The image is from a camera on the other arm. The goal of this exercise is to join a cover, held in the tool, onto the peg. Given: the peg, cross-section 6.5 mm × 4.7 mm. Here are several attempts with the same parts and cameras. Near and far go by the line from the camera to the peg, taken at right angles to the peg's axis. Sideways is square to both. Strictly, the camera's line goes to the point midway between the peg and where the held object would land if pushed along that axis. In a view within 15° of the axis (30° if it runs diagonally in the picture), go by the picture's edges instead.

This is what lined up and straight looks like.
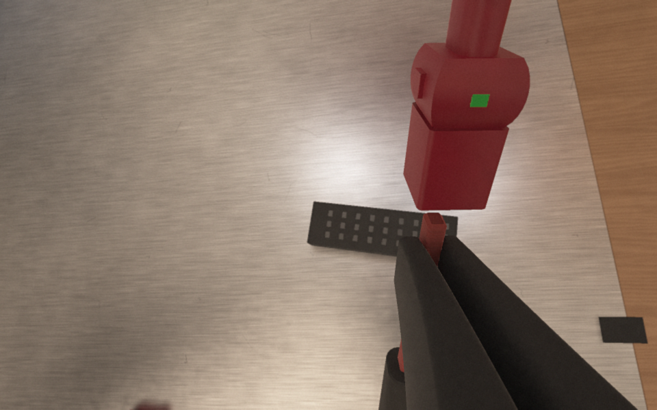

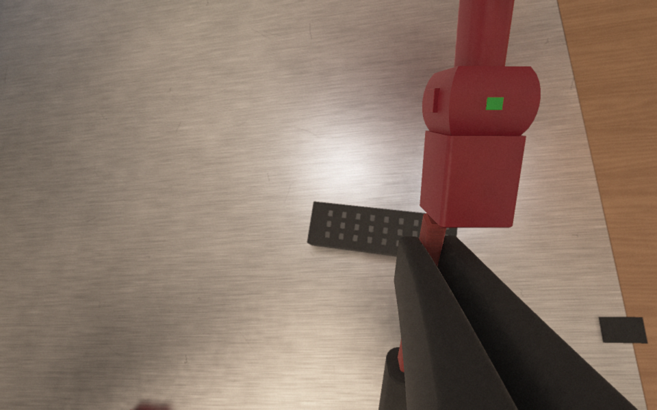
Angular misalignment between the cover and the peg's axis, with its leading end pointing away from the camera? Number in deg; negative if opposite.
-18
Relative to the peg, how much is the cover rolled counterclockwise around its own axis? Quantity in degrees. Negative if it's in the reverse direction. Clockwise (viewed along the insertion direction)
0
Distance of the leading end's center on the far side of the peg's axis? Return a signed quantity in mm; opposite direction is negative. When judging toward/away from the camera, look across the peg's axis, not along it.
-4.5
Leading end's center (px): (461, 215)
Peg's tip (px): (435, 218)

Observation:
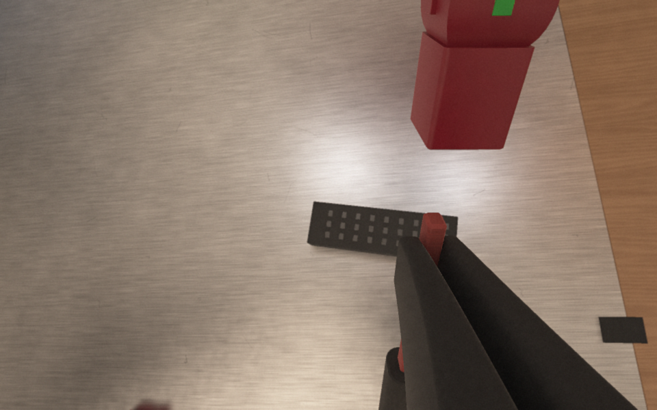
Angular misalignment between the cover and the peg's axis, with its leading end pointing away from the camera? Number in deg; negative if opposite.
0
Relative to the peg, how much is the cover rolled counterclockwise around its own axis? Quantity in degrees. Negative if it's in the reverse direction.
0
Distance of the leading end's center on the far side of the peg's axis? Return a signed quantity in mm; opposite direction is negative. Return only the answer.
0.0
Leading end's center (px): (452, 133)
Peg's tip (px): (435, 218)

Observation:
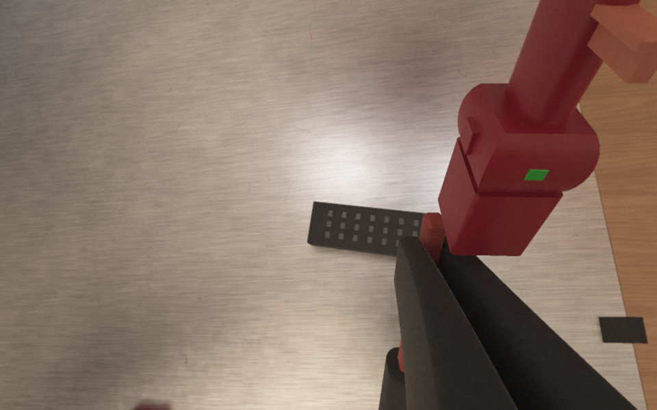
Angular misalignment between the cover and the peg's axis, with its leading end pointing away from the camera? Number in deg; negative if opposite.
13
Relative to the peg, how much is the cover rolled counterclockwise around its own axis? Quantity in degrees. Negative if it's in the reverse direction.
-3
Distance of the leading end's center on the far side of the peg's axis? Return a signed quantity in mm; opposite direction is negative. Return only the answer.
-3.5
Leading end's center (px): (476, 225)
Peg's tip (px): (435, 218)

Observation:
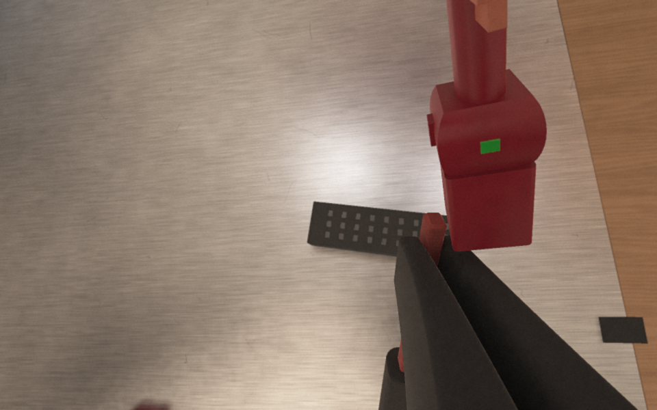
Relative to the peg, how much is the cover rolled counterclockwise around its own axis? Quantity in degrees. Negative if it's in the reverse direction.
-10
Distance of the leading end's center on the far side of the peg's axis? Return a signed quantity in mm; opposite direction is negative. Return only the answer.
-3.5
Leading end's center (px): (484, 223)
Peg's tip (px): (435, 218)

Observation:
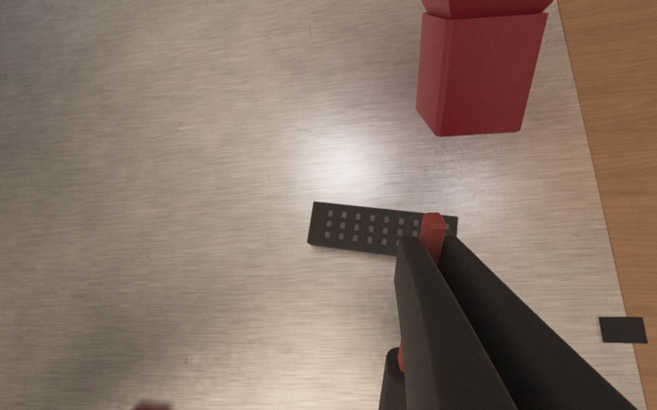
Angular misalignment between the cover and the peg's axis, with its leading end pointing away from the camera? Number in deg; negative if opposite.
-1
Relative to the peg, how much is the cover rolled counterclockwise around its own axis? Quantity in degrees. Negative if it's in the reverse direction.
0
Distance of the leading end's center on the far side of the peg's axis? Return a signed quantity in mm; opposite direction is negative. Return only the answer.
-3.9
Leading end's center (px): (462, 119)
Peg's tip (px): (435, 218)

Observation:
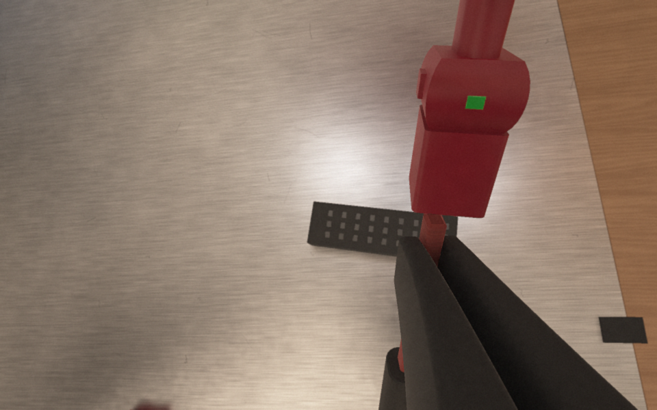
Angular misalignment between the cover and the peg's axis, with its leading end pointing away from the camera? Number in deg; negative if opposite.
-2
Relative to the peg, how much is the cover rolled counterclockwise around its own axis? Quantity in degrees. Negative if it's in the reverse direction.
-10
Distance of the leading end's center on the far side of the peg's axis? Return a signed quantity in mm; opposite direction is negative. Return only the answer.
-2.0
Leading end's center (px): (443, 195)
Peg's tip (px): (435, 218)

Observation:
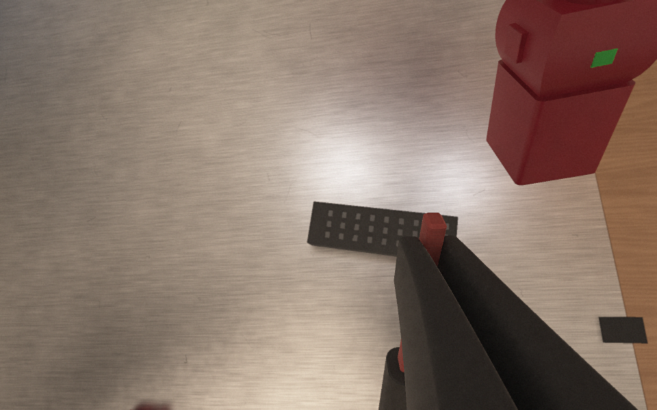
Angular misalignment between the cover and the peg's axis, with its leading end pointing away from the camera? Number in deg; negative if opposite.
13
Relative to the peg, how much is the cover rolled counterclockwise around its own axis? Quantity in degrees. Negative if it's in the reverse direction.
1
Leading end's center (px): (535, 155)
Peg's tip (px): (435, 218)
